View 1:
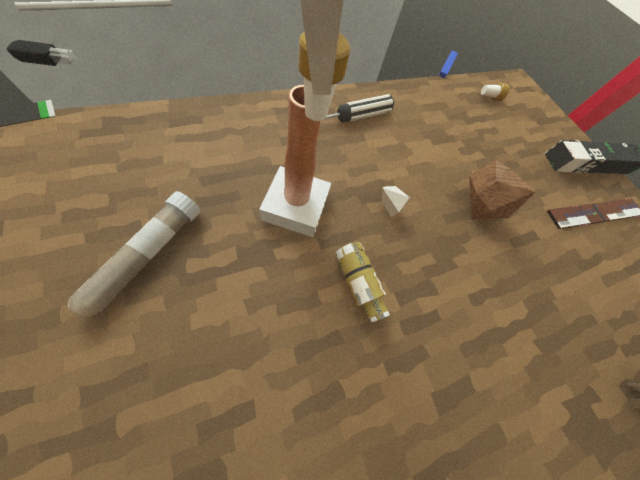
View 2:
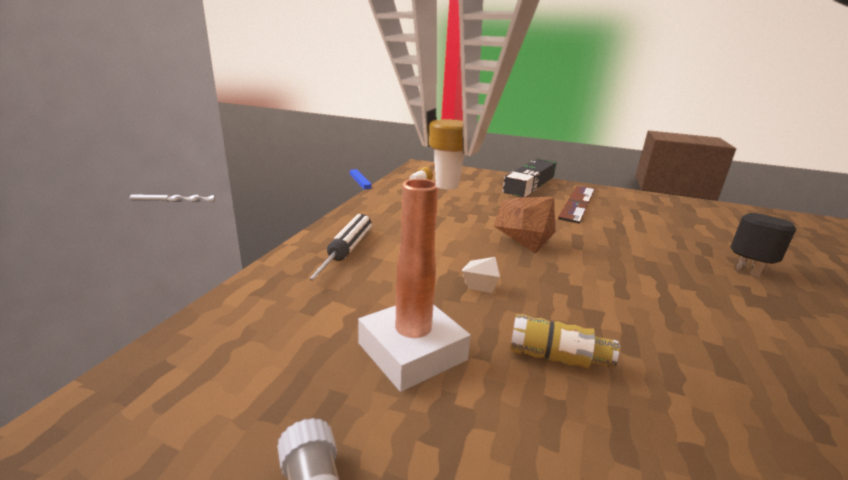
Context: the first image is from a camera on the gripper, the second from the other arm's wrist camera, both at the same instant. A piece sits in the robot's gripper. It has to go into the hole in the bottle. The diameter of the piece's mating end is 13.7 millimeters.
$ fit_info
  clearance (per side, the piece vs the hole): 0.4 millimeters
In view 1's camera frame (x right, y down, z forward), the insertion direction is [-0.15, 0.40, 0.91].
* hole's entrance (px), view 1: (306,96)
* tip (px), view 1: (316,113)
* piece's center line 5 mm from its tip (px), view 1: (317,103)
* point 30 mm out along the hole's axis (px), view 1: (313,20)
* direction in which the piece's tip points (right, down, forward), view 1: [-0.14, 0.41, 0.90]
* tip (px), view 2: (447,185)
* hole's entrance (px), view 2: (420,183)
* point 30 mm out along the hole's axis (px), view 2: (423,120)
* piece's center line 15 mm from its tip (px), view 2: (449,154)
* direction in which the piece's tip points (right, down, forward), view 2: [-0.04, 0.90, 0.42]
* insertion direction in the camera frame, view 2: [-0.05, 0.90, 0.42]
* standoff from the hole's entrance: 0.9 mm
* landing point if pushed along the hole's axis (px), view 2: (447,187)
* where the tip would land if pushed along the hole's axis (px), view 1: (315,114)
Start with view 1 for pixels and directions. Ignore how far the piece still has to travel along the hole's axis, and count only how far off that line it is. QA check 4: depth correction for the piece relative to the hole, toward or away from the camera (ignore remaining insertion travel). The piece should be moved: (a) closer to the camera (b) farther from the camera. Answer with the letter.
b
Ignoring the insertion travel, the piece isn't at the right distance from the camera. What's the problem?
It's too close to the camera.
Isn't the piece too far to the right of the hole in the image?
Yes
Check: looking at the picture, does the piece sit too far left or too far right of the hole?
Too far right
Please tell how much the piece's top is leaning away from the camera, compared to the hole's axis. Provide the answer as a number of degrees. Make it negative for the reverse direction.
1
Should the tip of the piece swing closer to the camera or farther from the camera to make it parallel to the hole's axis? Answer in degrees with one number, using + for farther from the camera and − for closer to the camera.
1
